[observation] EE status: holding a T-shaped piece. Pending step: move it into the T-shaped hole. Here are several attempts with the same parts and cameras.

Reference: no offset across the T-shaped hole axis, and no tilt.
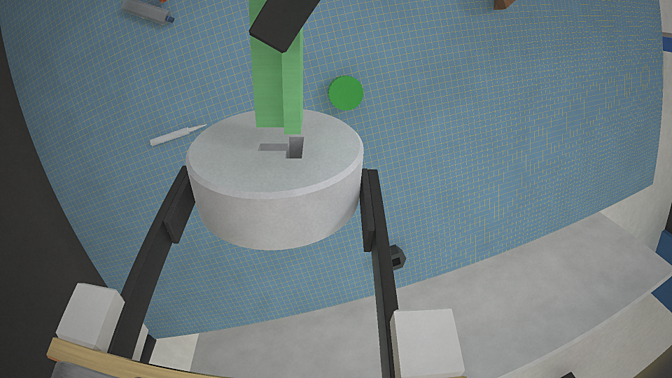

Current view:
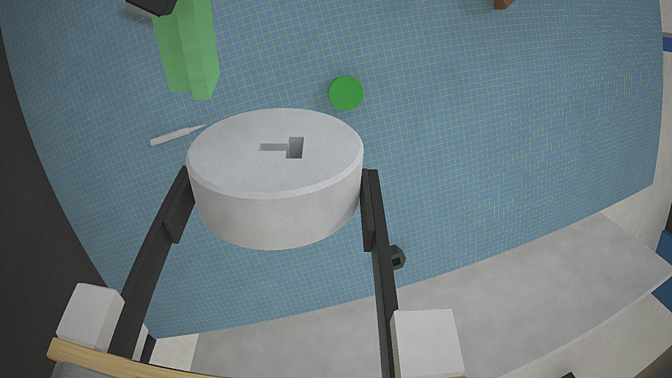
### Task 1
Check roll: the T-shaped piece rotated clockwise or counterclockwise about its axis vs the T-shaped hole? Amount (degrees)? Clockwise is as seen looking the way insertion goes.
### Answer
2° counterclockwise
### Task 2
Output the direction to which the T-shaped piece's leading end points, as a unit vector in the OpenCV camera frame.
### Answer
[-0.07, 0.63, 0.77]

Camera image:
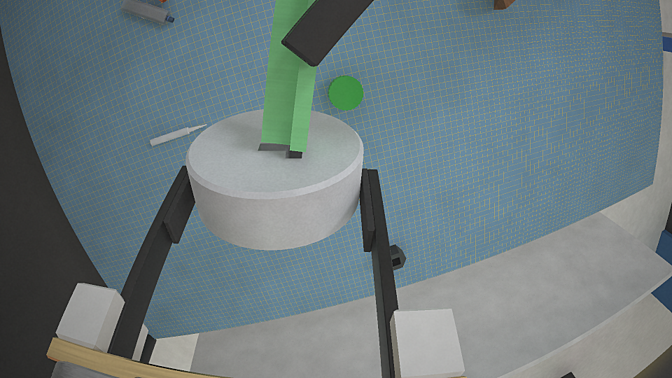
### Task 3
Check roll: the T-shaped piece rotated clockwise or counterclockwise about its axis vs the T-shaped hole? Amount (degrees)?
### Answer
0°
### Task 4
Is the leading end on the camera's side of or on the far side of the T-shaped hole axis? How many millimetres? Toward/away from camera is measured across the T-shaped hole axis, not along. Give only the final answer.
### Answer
2.7 mm to the camera's side
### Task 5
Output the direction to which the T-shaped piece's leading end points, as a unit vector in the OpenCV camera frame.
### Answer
[-0.15, 0.89, 0.43]
